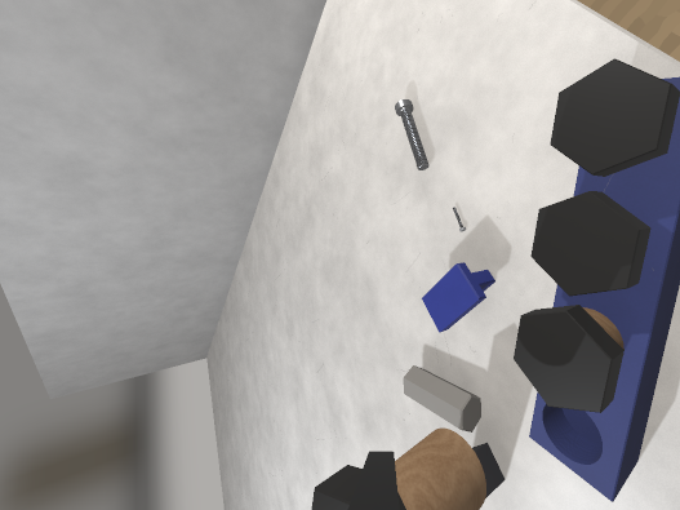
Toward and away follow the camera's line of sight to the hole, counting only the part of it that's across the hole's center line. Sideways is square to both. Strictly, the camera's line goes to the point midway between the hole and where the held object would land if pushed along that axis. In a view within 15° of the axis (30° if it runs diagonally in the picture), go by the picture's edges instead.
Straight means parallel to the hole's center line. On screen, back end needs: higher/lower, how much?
Higher, 5°

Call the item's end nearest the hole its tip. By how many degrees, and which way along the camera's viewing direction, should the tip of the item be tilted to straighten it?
6° toward the camera

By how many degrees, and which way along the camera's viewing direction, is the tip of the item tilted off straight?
6° away from the camera

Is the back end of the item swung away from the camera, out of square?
No

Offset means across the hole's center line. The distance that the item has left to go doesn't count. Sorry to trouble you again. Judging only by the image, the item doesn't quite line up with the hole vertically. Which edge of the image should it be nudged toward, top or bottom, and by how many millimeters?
Bottom, 18.2 mm

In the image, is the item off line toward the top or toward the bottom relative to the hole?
Toward the top
